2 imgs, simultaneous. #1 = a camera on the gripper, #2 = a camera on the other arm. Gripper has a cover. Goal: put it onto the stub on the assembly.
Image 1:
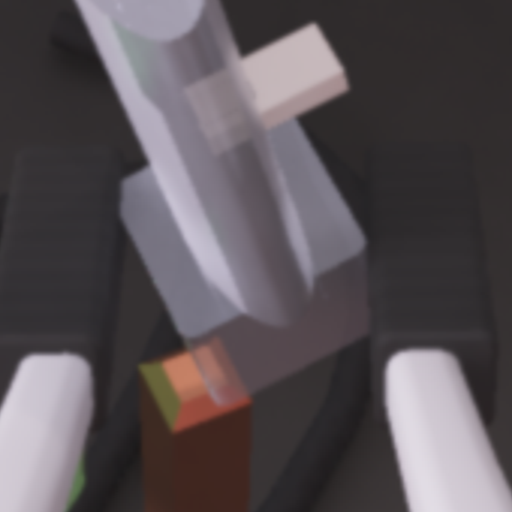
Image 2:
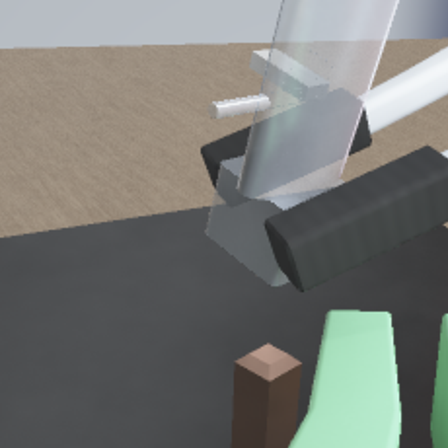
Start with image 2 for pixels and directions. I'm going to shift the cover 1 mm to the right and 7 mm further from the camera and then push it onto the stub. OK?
Not yet. That move goes the wrong way. Tilt the cover's top 10° to the left and 9° further from the camera, pivoting on its leading end. Shift the cover 1 mm to the right and 7 mm nearer to the camera. Then guide it straight on.
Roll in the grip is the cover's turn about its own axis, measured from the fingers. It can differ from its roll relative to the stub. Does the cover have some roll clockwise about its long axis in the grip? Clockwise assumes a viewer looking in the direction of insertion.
No
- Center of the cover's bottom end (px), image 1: (266, 292)
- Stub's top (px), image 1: (195, 373)
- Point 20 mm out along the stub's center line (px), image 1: (194, 247)
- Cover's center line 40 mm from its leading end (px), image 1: (159, 29)
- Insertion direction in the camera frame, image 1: [-0.03, 0.60, 0.80]
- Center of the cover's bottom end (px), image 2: (272, 247)
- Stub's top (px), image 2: (268, 354)
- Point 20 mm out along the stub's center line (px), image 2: (276, 244)
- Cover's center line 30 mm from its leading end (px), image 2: (322, 75)
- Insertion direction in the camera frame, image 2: [-0.11, 0.87, 0.48]
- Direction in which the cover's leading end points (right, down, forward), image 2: [-0.29, 0.76, 0.58]
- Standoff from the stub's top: 16 mm
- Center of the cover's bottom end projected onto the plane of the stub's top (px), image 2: (266, 333)
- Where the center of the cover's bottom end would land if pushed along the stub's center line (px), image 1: (262, 394)
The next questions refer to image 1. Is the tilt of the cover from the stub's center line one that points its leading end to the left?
No
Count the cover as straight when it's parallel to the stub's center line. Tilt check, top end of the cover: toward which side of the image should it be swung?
Right
